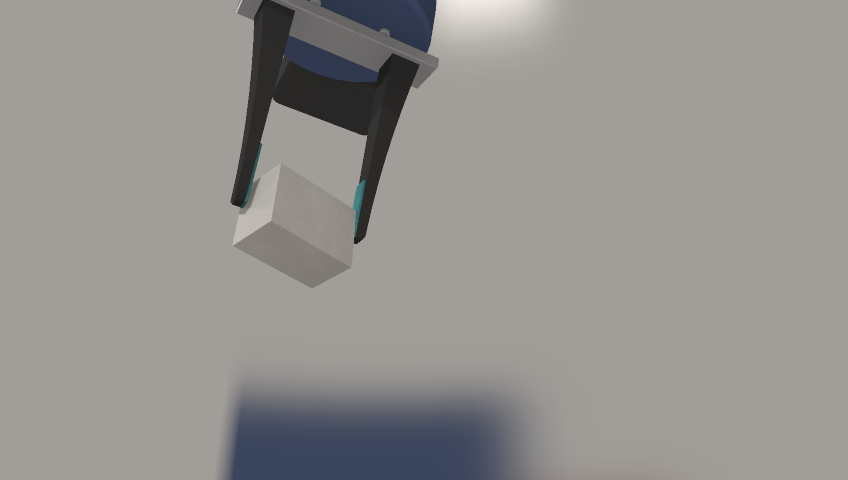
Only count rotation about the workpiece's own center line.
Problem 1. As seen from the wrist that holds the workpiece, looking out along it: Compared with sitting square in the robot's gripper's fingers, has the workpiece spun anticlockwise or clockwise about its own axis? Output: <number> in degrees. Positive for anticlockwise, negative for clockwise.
19
